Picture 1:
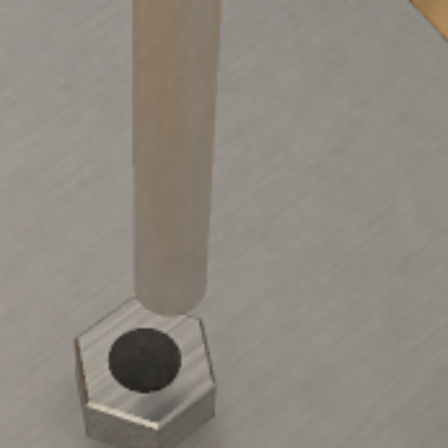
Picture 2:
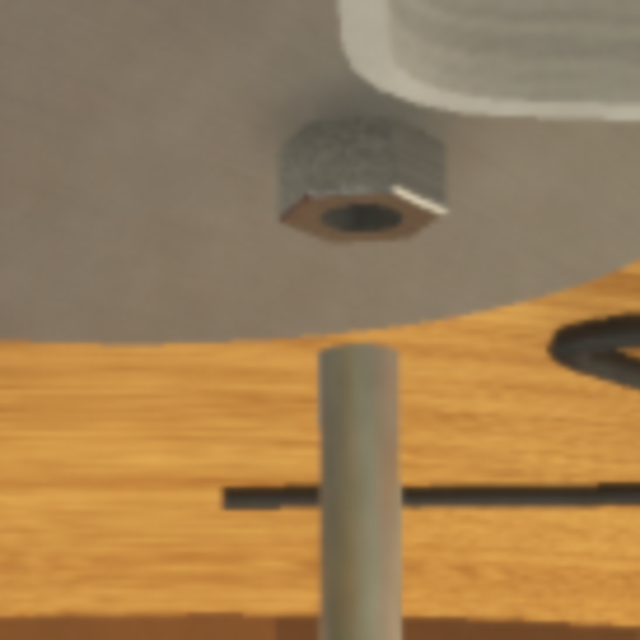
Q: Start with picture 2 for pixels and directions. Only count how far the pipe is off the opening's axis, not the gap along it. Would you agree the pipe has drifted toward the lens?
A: Yes
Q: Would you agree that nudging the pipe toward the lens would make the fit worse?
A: Yes
